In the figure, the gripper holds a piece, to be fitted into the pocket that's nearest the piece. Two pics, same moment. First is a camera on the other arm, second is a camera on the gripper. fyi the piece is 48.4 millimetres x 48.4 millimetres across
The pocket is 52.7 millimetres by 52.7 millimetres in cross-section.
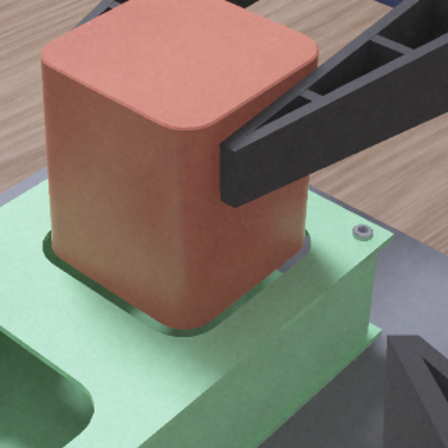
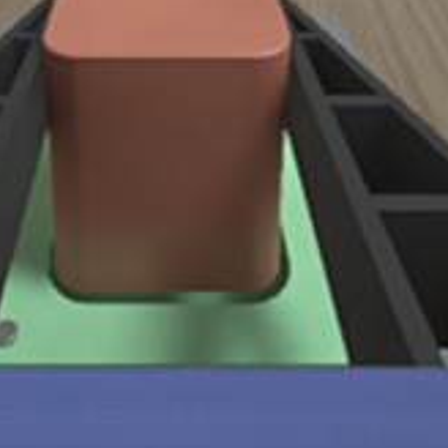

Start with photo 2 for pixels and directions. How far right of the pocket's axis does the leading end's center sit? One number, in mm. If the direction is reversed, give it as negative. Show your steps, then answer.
Leading end at (166, 205), pocket at (169, 206)
Gap along the axis ≈ 0.2 mm
Pushed straight in, it lands at (166, 206)
Its miss has a component of 2.1 px left
Scale that way ≈ 4.16 px/mm
Offset = 2.1 / 4.16 = 0.5 mm
Answer: -0.5
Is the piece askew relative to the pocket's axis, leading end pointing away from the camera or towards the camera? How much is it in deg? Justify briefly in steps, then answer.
Leading end at (166, 205)
50 mm back along its center line: (166, 17)
If it were straight, that would be at (166, 17)
The difference has a component of 0.0 px towards the camera
At about 2.2 px/mm, that's 0.0 / 2.2 = 0.0 mm
Its tail end leans asin(0.0 / 50) = 0° that way
Answer: 0 degrees
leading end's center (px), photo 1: (178, 242)
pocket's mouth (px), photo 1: (176, 241)
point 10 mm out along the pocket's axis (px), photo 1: (176, 209)
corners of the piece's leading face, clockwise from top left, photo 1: (38, 245), (171, 159), (317, 238), (186, 341)
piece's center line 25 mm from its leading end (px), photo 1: (178, 159)
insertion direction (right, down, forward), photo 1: [0.01, 0.84, 0.54]
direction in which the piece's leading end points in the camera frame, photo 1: [0.01, 0.84, 0.54]
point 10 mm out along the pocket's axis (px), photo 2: (169, 171)
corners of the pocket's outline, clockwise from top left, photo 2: (73, 134), (263, 134), (299, 304), (39, 304)
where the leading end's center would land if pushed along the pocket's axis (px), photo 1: (178, 242)
